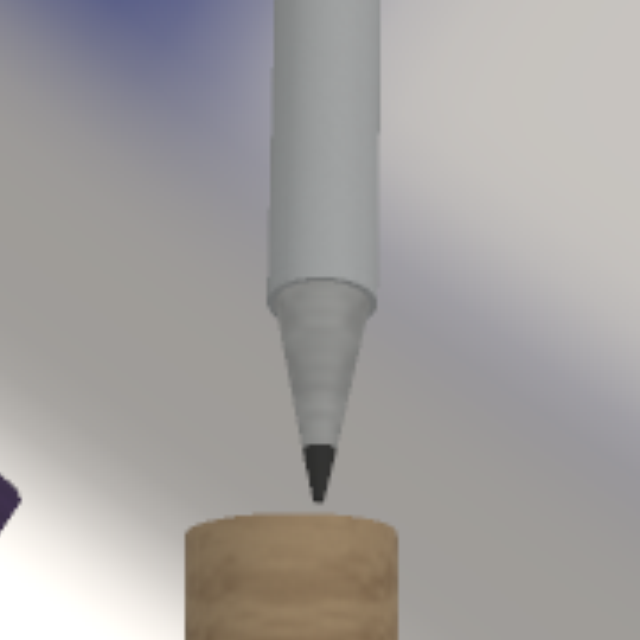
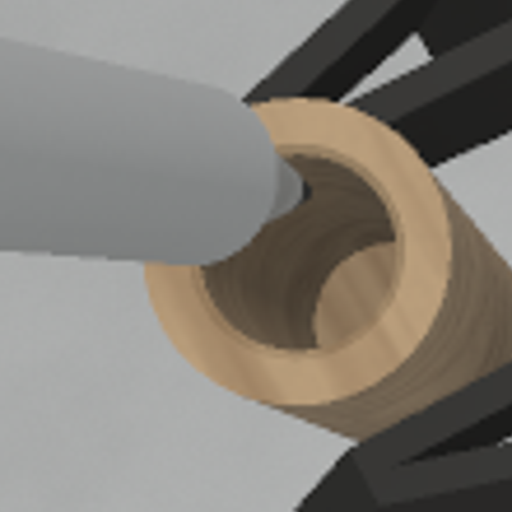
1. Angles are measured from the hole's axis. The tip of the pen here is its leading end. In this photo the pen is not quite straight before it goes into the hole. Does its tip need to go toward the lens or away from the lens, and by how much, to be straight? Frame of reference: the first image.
Away from the lens, 11.1°
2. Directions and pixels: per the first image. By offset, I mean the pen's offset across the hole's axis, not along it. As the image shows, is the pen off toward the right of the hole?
Yes
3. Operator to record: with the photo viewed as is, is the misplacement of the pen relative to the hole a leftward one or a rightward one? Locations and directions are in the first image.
Rightward
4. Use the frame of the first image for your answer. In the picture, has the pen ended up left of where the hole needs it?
No
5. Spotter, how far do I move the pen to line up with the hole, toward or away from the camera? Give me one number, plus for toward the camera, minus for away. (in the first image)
-2 mm
